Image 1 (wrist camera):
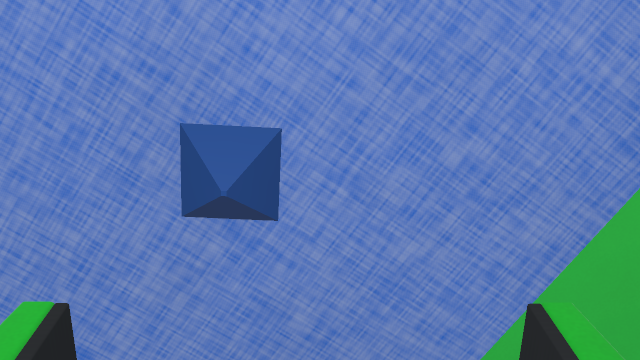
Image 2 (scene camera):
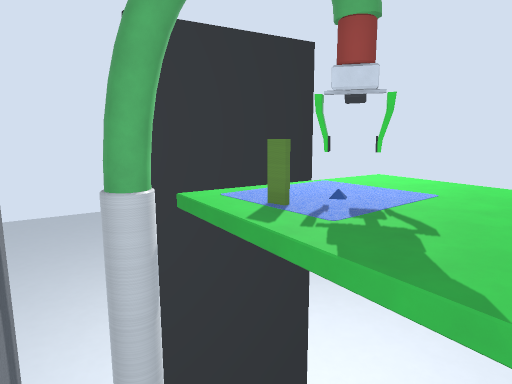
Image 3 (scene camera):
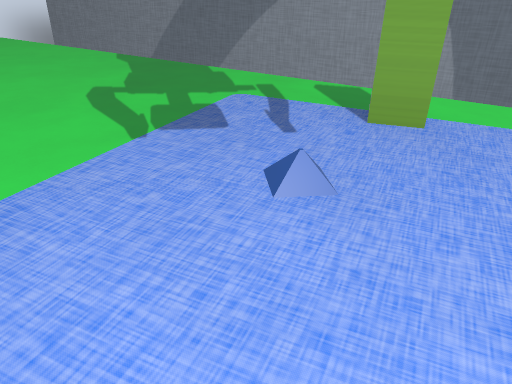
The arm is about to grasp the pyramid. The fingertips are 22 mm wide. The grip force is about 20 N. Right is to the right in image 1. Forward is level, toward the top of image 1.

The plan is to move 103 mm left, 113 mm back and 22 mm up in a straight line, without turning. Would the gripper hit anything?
Yes
